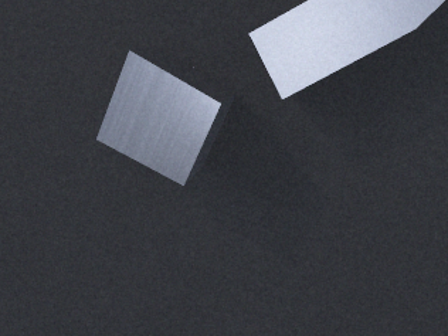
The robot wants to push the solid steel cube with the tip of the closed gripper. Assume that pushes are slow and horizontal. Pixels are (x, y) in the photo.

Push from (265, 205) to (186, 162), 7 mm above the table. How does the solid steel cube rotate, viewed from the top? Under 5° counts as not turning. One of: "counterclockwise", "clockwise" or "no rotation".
clockwise

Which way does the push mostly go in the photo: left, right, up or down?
left
